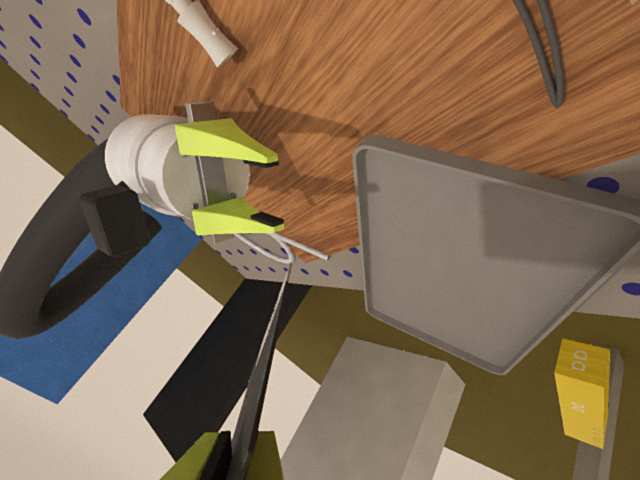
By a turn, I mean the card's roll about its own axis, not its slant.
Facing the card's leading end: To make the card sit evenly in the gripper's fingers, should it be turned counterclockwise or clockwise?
Clockwise

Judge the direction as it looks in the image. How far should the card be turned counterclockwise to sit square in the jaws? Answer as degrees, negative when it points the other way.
21

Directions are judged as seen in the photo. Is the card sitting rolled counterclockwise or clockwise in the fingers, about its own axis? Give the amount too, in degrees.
Clockwise, 21 deg

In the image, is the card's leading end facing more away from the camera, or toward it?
Away

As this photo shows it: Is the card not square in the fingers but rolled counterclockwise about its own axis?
No
